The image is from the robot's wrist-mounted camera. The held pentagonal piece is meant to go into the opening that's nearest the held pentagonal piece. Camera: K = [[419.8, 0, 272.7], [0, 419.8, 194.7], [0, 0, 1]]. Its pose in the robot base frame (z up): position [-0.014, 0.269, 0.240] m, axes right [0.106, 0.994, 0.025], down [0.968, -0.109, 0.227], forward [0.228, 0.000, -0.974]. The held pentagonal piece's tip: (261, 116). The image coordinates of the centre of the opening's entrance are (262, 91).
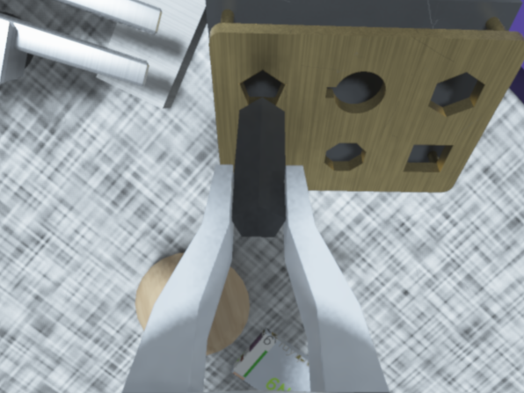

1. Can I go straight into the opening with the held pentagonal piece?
Yes. It's lined up and straight, so slide it straight in.

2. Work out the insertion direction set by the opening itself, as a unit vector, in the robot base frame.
[-0.60, 0.08, -0.79]

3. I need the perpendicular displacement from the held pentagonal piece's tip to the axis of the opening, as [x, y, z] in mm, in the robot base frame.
[-0.2, 0.0, 0.1]

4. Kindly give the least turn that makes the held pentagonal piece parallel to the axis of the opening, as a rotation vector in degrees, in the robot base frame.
[-1, 0, 0]
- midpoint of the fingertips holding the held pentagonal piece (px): (259, 185)
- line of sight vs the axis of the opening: 37 deg
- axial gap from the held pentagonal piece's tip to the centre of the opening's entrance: 15.0 mm
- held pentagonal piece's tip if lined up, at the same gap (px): (261, 115)
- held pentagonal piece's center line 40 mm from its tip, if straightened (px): (260, 200)
